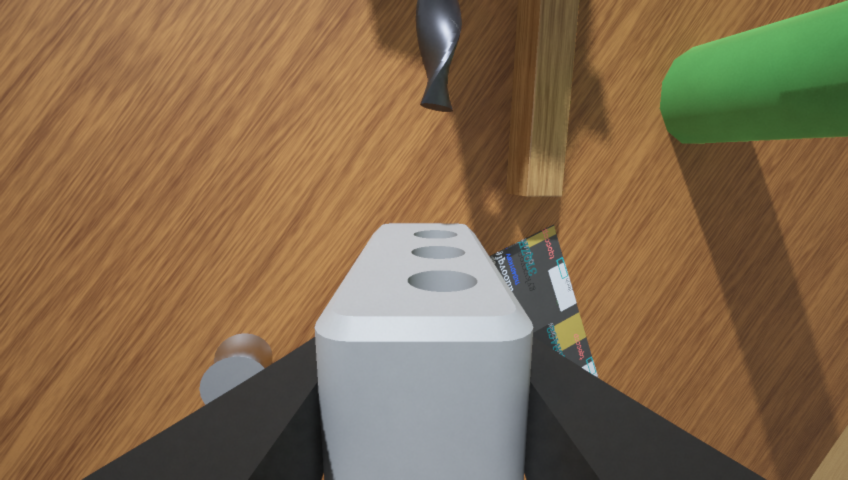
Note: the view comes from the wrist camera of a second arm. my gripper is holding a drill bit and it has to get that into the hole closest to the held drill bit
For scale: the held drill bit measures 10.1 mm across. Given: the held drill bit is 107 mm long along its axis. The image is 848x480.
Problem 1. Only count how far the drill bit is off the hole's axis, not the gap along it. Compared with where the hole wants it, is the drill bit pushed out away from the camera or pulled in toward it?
Pulled in

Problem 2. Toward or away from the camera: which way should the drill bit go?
Away from the camera

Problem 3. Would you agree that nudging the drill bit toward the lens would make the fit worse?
Yes

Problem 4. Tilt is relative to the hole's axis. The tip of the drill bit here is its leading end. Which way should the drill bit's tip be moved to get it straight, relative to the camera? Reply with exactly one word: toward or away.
away
